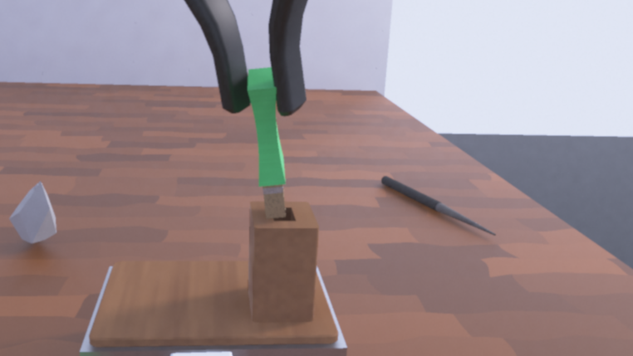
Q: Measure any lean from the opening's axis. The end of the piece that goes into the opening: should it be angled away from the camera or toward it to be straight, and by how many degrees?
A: Toward the camera, 9°
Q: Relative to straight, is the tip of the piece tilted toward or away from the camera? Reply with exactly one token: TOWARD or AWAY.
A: AWAY
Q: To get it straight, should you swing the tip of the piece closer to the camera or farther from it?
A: closer
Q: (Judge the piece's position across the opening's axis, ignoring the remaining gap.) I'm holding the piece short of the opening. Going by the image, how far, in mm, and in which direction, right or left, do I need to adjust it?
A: 2.5 mm, right
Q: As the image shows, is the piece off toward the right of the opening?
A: No
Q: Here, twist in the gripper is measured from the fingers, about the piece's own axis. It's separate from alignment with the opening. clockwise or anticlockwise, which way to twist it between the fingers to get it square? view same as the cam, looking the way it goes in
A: clockwise
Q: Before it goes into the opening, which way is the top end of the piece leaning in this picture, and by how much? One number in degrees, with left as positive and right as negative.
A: 7°
